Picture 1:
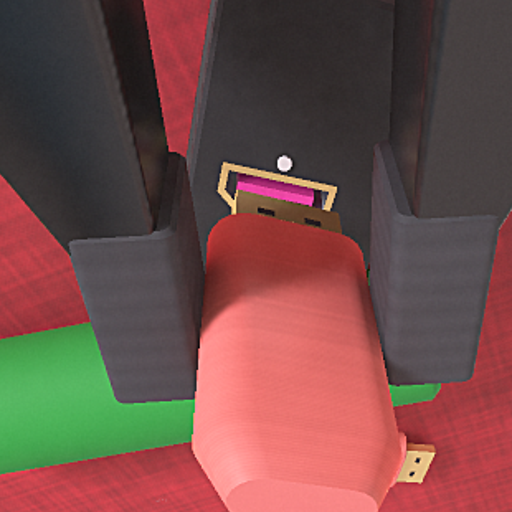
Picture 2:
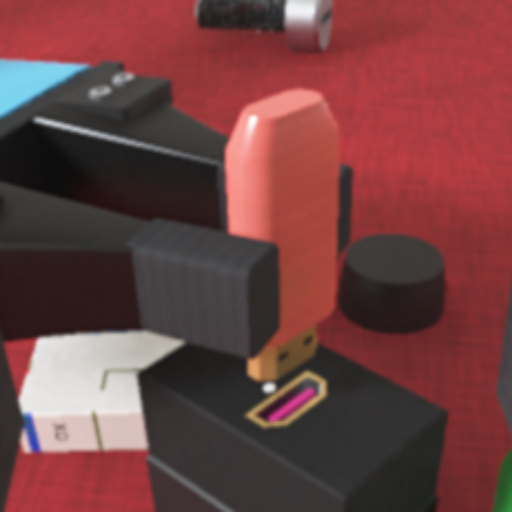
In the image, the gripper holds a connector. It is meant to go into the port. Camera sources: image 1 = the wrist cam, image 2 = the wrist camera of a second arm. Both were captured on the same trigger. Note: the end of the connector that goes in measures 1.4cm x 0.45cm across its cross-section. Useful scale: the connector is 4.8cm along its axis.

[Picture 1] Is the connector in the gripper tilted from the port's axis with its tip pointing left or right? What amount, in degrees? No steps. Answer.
0.0 degrees
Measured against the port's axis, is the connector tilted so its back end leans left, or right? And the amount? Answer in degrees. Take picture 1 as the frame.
0.0 degrees
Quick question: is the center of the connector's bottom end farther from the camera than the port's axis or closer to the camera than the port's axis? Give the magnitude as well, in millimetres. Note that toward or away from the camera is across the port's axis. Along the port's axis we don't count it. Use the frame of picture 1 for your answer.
Closer, 1.5 mm
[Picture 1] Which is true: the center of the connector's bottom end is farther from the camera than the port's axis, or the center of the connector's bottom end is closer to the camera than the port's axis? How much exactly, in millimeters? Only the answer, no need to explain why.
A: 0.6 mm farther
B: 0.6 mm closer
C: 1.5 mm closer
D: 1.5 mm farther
C
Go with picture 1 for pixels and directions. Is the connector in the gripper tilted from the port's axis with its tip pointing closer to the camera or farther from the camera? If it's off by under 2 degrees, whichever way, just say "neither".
neither
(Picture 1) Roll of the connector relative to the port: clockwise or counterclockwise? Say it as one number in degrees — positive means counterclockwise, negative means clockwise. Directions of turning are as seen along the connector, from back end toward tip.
-1.7
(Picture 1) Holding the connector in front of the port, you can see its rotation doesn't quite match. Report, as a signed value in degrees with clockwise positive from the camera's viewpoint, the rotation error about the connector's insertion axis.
+1.7 degrees
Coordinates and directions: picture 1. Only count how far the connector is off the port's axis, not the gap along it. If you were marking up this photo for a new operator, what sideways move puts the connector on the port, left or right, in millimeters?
Left, 1.0 mm
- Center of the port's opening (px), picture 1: (275, 196)
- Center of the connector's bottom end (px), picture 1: (284, 214)
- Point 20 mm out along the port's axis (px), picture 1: (279, 278)
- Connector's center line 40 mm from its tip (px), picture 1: (298, 438)
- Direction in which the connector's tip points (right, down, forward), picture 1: [-0.06, -0.70, 0.71]
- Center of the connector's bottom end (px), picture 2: (286, 362)
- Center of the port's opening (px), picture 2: (291, 401)
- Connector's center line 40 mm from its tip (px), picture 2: (284, 152)
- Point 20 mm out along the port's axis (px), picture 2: (291, 308)
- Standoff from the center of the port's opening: 7.5 mm
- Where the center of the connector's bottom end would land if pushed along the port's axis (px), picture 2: (286, 395)
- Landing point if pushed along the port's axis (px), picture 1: (282, 186)
